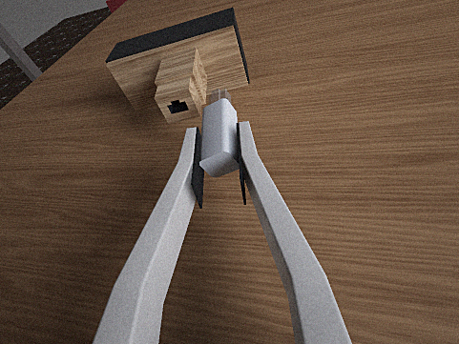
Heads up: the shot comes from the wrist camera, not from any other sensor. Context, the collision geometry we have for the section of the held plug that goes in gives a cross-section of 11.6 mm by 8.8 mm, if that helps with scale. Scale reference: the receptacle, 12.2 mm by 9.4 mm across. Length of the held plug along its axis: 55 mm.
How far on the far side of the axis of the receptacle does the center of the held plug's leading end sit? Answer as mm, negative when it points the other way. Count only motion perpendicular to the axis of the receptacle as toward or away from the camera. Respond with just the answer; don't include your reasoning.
-13.9
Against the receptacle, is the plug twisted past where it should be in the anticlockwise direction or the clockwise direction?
anticlockwise
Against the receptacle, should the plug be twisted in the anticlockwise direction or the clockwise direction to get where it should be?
clockwise
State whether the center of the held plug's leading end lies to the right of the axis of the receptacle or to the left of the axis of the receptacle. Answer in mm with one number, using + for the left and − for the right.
-24.8
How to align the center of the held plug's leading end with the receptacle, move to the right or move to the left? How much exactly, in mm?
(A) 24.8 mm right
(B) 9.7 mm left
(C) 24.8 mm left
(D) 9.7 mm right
C
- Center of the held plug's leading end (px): (219,96)
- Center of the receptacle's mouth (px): (178,107)
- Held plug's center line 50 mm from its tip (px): (219,157)
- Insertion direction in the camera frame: [0.00, -0.69, 0.72]
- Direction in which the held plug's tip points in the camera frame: [0.00, -0.69, 0.72]
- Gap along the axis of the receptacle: 2.1 mm
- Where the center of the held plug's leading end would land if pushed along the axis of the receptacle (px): (219,94)
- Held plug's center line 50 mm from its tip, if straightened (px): (219,157)
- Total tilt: 0°
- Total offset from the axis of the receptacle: 28.4 mm
